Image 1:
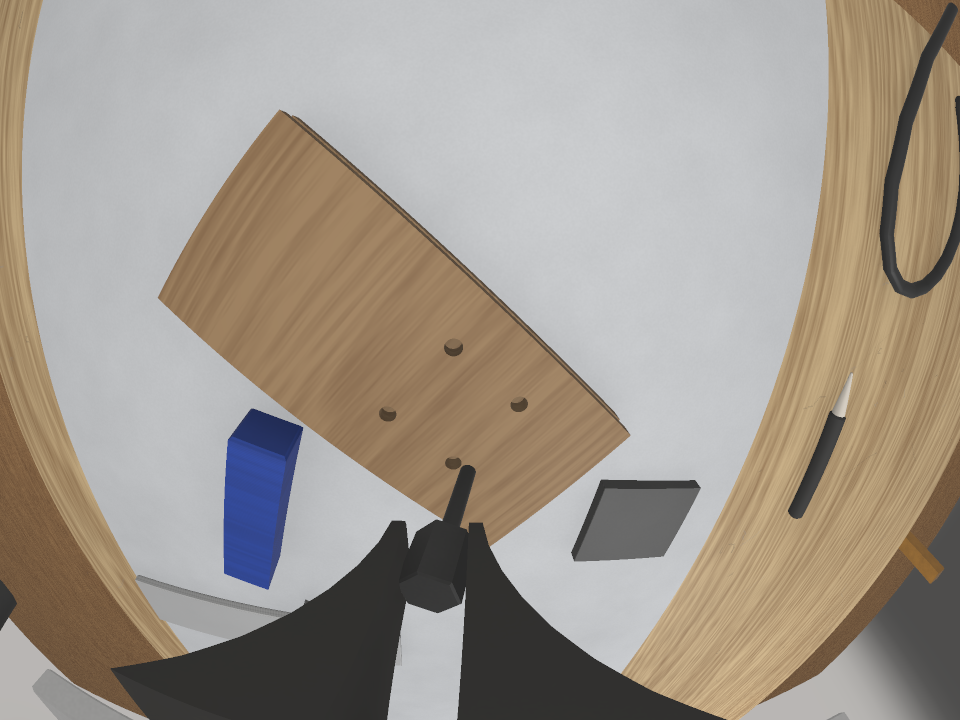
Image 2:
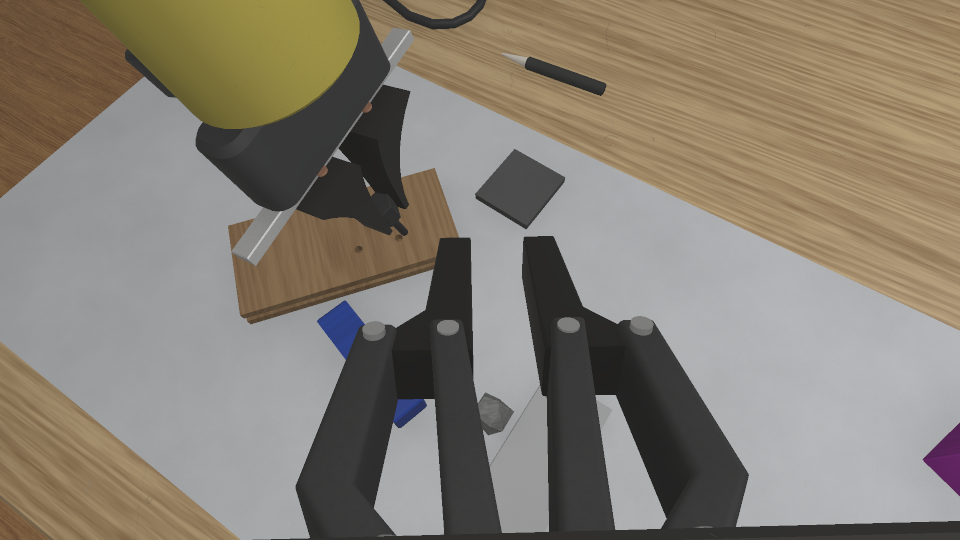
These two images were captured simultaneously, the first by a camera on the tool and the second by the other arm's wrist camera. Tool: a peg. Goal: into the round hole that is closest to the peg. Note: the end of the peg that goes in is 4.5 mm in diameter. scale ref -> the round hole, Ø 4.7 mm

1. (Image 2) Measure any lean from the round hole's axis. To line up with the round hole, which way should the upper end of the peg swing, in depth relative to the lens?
Away from the lens
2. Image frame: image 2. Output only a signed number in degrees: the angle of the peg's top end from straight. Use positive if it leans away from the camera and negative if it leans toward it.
-8.2
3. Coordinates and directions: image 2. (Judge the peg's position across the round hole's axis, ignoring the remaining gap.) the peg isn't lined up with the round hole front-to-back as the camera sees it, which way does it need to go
forward, toward the camera
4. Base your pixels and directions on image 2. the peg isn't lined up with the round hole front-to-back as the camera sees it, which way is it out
back, away from the camera
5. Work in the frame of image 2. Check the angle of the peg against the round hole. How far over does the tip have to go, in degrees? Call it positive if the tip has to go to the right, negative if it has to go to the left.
-11.0°
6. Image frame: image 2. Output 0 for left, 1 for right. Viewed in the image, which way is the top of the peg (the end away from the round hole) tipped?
0
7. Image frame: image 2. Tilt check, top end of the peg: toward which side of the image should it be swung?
Right
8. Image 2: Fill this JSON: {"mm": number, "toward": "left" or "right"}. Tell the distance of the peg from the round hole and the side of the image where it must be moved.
{"mm": 4.1, "toward": "left"}
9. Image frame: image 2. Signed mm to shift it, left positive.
4.1 mm
